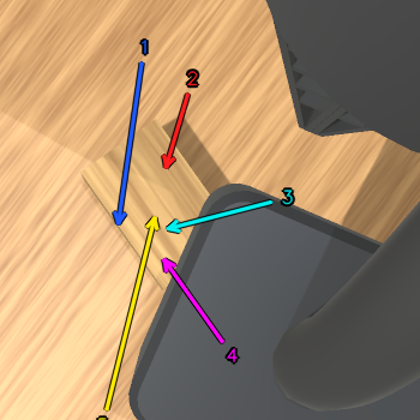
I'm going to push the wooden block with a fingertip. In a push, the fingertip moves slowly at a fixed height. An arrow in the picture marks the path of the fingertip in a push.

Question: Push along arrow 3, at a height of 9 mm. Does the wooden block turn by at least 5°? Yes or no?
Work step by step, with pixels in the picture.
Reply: The push goes from (270, 202) to (168, 228).
In the picture, it goes mostly left.
The center of mass is at (159, 207).
The push's line passes below the center of mass.
Pushing left, below the center of mass, turns it clockwise.
Answer: Yes
